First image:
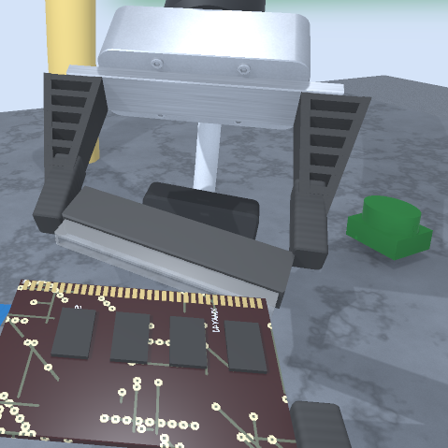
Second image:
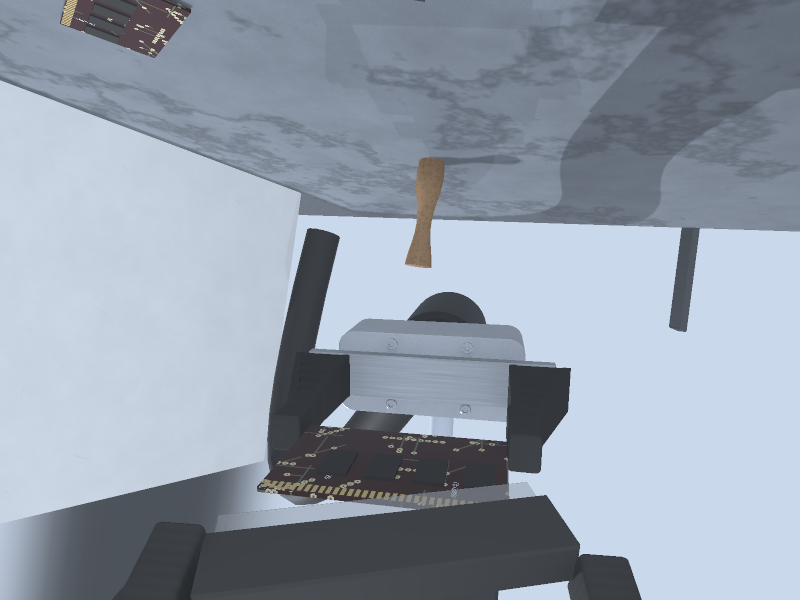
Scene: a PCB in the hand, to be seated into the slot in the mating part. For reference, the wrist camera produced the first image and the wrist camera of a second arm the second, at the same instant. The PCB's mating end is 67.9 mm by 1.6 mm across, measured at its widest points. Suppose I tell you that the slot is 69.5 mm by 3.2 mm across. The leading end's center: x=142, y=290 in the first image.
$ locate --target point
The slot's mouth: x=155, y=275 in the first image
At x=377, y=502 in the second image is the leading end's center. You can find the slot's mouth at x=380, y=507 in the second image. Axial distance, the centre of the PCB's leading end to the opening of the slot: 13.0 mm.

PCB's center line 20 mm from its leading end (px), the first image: x=138, y=350
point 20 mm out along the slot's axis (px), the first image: x=127, y=327
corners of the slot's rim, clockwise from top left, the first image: x=57, y=236, x=268, y=313, x=266, y=319, x=58, y=243
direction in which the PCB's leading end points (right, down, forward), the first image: [0.05, -0.52, 0.85]
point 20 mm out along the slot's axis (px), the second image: x=369, y=458
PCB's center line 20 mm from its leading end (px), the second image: x=392, y=467
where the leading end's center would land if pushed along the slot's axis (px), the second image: x=385, y=537
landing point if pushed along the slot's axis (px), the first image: x=160, y=257

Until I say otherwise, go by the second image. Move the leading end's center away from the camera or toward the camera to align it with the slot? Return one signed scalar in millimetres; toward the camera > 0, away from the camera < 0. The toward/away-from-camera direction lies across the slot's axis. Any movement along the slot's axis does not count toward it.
9

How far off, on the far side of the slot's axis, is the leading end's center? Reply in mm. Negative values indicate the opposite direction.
9

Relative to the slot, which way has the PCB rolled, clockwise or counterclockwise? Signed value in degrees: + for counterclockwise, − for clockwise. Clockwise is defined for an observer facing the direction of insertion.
0

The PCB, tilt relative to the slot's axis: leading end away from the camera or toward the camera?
toward

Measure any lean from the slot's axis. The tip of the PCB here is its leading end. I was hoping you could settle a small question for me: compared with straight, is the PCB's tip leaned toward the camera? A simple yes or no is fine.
Yes

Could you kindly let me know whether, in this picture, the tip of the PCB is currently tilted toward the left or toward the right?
The tip is tilted toward the left.

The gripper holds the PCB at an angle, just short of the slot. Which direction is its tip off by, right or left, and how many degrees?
Left, 19 degrees
